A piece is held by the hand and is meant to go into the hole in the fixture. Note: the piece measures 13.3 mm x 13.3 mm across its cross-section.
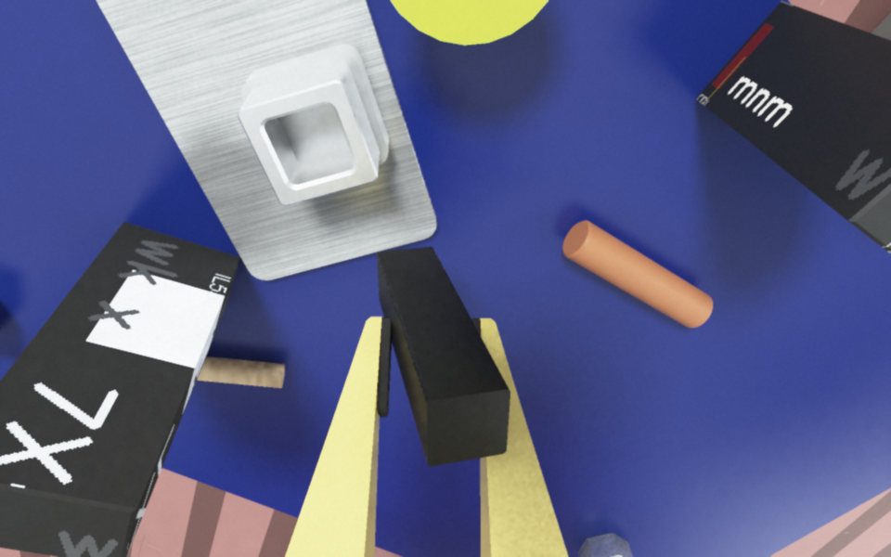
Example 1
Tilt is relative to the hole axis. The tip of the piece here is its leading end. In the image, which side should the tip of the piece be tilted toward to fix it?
Right
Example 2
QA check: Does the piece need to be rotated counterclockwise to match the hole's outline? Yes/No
Yes
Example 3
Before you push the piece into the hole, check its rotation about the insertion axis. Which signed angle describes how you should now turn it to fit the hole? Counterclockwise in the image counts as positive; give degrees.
+17°
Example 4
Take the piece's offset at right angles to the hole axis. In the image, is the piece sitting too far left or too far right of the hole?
Right
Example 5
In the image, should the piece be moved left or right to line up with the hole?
Left
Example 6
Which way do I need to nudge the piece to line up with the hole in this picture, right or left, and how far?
Left, 24.2 mm
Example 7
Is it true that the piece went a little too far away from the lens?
Yes
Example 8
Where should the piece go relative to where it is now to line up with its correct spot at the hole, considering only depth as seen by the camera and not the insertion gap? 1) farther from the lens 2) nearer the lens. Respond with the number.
2
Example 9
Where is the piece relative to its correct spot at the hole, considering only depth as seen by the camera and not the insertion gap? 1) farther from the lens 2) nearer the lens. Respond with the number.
1
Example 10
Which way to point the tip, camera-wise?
Toward the camera.
